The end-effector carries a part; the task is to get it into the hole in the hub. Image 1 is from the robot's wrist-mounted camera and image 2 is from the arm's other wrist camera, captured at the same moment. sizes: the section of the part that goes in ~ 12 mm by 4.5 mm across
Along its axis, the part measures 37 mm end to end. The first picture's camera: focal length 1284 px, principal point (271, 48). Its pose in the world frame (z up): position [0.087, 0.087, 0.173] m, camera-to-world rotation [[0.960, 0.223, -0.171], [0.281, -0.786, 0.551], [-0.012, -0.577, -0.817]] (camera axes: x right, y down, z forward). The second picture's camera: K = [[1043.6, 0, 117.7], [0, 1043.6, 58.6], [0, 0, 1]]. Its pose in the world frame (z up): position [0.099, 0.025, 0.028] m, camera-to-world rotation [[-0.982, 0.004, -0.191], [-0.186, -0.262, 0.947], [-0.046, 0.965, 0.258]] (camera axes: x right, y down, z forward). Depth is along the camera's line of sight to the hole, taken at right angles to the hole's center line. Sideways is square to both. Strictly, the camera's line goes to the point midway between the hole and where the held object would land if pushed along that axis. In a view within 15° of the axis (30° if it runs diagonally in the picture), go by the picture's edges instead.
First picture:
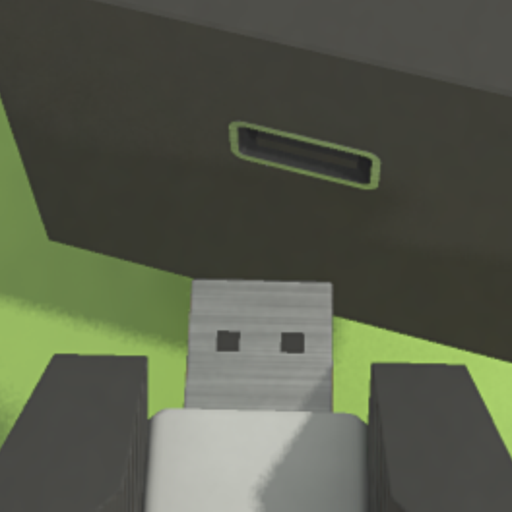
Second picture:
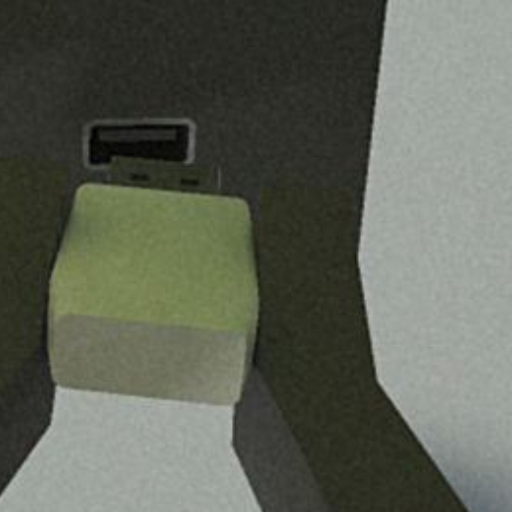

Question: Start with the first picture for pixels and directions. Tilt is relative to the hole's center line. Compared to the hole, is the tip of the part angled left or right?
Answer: Left.

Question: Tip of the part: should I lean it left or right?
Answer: Right.

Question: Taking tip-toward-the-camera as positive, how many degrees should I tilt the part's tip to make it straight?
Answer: 3 degrees

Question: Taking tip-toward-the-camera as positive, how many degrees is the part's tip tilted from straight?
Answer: -3 degrees

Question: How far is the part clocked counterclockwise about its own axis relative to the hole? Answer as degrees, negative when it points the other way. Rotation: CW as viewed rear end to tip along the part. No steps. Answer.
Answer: -2

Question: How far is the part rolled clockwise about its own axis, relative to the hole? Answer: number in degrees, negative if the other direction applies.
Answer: 2

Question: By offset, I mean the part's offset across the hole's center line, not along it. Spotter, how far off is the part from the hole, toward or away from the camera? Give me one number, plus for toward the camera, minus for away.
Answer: -0.7 mm

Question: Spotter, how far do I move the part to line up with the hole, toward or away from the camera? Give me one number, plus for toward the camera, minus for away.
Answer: +0.7 mm
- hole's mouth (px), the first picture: (304, 155)
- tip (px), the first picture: (261, 290)
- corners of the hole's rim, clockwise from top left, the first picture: (236, 124), (373, 157), (370, 185), (238, 153)
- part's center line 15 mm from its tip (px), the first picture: (257, 463)
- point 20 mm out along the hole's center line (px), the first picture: (239, 354)
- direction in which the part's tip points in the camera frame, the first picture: [0.02, -0.81, 0.59]
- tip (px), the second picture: (164, 179)
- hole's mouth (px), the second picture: (139, 144)
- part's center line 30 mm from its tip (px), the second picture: (152, 313)
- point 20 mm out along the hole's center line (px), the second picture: (177, 208)
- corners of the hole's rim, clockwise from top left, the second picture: (89, 125), (190, 123), (187, 162), (87, 165)
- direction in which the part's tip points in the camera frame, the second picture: [0.08, -0.27, 0.96]
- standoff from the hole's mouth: 13.6 mm
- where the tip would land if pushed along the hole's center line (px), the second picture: (139, 138)
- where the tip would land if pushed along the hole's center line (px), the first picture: (303, 159)

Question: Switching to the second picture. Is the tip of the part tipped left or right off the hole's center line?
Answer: right
